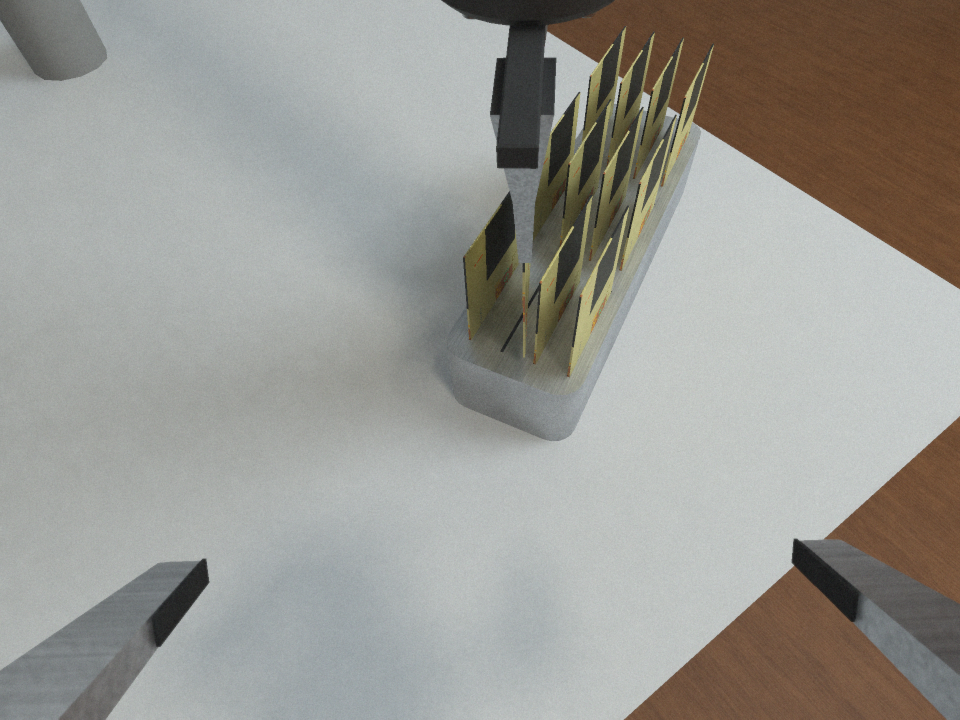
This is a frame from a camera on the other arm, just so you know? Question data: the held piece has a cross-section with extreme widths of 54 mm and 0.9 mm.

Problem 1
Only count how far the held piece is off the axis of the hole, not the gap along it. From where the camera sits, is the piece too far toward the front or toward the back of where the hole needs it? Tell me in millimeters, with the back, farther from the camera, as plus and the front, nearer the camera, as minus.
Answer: -5.9 mm

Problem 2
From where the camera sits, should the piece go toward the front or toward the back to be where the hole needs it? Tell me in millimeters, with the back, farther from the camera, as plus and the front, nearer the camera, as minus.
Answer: +5.9 mm

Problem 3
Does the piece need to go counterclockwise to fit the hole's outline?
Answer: No

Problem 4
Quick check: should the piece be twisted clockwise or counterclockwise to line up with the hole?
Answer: clockwise

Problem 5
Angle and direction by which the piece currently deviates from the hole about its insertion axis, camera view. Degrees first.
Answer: 21° counterclockwise

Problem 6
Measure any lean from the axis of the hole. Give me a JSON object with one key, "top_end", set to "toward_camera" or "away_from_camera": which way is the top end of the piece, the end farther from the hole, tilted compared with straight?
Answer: {"top_end": "toward_camera"}
